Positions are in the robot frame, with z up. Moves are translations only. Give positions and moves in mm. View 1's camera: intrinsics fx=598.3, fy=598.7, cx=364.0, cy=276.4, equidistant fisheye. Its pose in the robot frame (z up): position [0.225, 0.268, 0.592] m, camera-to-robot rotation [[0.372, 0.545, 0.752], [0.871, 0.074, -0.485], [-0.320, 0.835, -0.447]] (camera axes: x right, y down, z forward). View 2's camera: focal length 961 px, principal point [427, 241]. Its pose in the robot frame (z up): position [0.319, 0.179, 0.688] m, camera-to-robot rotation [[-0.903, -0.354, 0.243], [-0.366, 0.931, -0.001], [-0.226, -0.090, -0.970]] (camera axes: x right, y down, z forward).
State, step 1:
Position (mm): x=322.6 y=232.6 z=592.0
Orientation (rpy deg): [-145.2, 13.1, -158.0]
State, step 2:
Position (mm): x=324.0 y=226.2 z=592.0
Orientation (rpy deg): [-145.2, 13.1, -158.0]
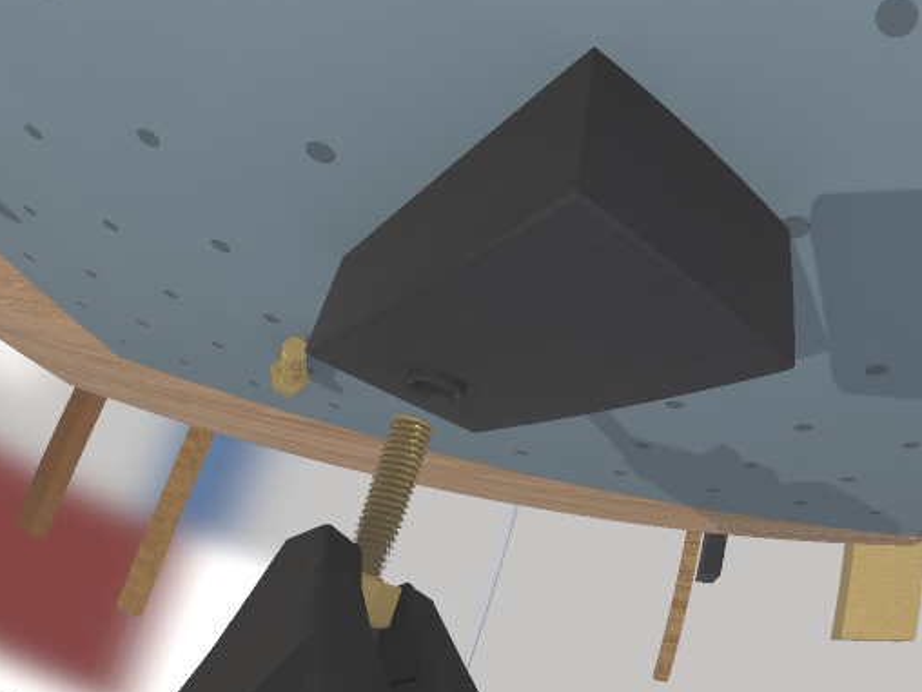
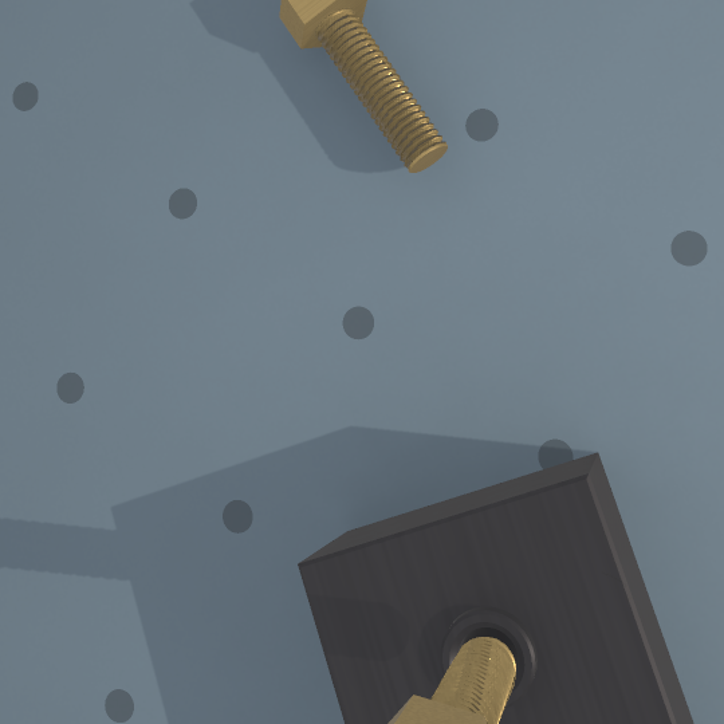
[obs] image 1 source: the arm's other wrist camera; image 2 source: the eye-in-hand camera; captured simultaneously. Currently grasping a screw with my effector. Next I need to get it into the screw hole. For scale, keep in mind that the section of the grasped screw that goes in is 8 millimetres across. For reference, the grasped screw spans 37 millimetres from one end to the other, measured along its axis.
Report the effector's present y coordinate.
226.2 mm
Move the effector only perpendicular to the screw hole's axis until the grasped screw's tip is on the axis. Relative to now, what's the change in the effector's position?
x=0.5 y=1.8 z=0.0
